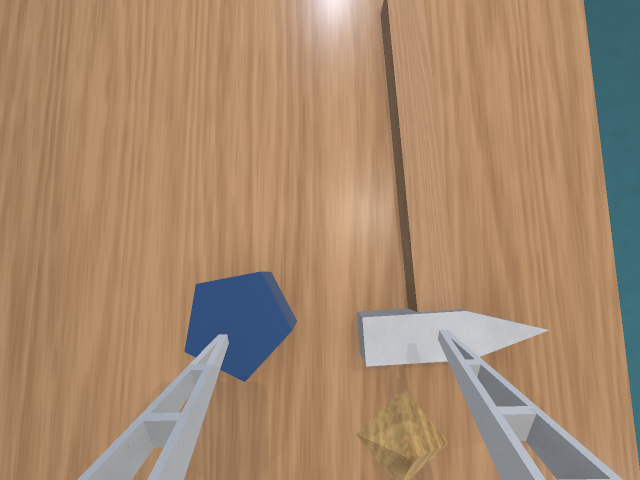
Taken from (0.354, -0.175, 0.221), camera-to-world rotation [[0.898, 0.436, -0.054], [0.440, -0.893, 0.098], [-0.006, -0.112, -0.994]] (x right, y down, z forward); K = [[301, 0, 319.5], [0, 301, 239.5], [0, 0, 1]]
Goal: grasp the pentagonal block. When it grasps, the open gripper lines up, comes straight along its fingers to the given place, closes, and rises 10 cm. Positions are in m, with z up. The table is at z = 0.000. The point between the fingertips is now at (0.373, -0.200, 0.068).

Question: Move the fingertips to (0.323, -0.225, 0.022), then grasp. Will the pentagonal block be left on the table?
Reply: No
